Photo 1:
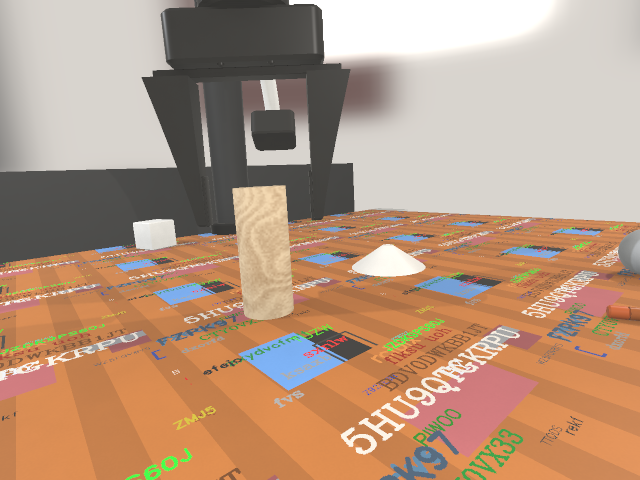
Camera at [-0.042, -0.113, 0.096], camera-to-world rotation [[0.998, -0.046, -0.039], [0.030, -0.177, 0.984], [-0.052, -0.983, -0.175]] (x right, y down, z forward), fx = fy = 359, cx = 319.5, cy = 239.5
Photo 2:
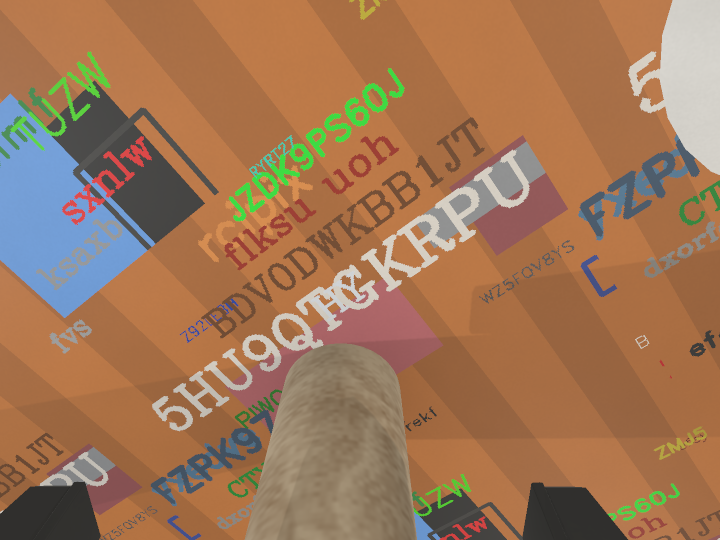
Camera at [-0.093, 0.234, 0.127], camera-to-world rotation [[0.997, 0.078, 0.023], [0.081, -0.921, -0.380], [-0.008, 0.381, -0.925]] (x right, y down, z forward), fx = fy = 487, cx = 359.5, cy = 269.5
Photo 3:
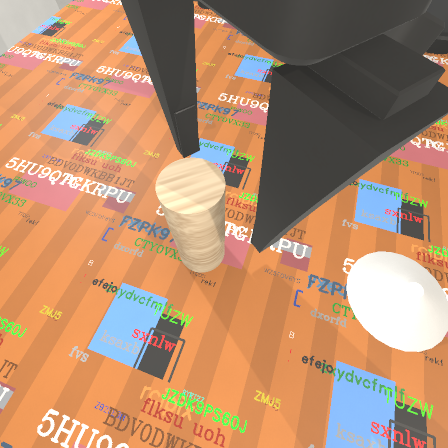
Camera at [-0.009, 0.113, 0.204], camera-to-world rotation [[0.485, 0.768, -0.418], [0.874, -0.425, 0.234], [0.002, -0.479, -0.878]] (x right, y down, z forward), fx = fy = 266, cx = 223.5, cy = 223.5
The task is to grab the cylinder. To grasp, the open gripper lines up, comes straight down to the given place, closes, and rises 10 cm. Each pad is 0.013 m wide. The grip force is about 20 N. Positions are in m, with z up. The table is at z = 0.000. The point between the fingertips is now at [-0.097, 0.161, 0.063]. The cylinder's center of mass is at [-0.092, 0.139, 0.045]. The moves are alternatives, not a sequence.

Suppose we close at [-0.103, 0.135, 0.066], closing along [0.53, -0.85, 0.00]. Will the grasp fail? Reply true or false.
false

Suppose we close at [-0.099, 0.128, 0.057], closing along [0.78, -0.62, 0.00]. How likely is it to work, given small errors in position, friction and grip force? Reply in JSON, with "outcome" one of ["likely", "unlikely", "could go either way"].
{"outcome": "could go either way"}

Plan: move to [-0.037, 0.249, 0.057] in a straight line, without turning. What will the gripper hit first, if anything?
Nothing

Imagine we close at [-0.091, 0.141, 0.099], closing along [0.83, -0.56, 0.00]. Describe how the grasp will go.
The fingers miss it, and close on air.

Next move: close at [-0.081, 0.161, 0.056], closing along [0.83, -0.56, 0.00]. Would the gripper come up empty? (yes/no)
yes

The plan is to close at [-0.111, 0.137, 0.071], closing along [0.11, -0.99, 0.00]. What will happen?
It slips out as the fingers close.

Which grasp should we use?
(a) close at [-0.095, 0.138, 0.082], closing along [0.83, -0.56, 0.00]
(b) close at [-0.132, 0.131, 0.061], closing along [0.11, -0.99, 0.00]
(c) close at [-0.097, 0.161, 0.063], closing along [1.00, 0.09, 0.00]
(a)

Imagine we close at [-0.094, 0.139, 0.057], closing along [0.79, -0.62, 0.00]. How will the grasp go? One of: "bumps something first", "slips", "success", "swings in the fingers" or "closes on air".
success

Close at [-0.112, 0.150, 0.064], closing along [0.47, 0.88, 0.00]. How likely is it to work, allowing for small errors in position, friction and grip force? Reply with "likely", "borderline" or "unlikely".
unlikely

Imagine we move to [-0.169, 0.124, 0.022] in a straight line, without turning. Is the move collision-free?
No

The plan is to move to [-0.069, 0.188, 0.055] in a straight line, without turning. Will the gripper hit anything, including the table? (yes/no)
no
